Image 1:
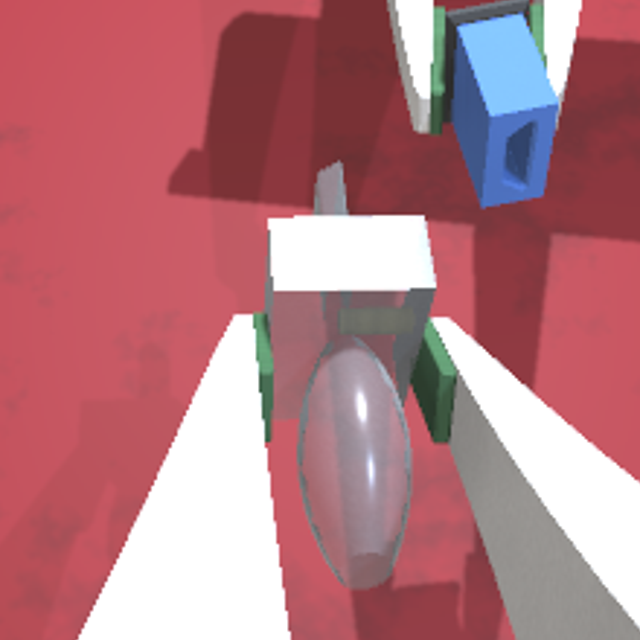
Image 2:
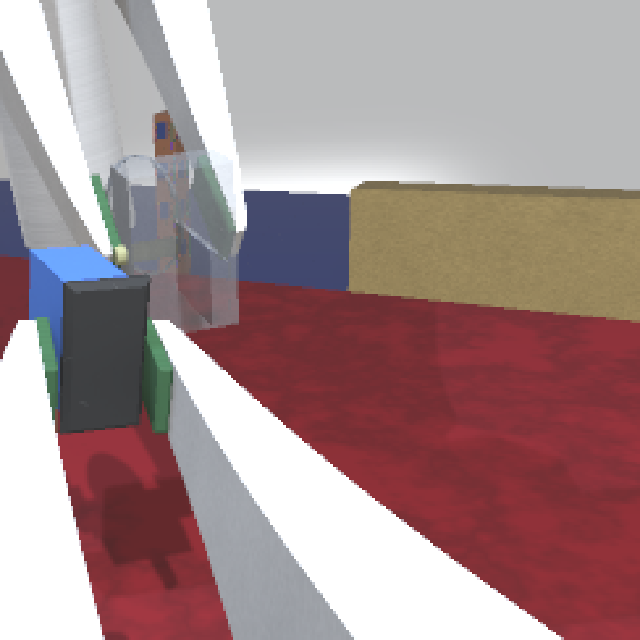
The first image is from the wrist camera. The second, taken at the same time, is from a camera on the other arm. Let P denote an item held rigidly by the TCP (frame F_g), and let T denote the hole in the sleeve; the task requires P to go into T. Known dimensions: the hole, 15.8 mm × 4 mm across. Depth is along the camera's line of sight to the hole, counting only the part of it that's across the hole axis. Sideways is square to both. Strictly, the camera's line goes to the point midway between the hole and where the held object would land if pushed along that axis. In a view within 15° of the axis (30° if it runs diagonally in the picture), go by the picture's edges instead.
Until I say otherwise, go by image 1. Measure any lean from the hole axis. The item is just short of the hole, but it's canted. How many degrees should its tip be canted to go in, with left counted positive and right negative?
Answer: +6°

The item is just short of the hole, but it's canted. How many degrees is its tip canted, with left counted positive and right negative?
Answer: -6°

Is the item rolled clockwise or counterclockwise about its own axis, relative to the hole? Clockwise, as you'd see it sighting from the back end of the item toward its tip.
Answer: Clockwise

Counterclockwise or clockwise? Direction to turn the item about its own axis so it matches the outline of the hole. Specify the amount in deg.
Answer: Counterclockwise, 8°

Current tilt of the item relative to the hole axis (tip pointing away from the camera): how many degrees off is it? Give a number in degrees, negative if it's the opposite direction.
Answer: 2

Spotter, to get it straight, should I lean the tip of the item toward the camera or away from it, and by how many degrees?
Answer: Toward the camera, 2°

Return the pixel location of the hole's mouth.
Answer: (518, 158)

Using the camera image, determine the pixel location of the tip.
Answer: (326, 192)

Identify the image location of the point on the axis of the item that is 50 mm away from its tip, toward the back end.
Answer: (354, 466)

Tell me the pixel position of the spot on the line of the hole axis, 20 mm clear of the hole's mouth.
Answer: (554, 254)

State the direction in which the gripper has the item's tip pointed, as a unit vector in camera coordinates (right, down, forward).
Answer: [-0.03, -0.84, 0.54]

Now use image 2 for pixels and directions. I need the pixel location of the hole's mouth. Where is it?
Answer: (57, 308)

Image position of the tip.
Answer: (220, 287)

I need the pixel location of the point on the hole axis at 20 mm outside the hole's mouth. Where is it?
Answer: (25, 274)

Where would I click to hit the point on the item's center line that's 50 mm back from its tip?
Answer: (141, 213)

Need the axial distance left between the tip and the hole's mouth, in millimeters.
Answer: 0 mm

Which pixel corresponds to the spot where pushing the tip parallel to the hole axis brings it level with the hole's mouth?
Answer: (221, 288)

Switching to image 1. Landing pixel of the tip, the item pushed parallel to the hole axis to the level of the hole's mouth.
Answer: (325, 191)
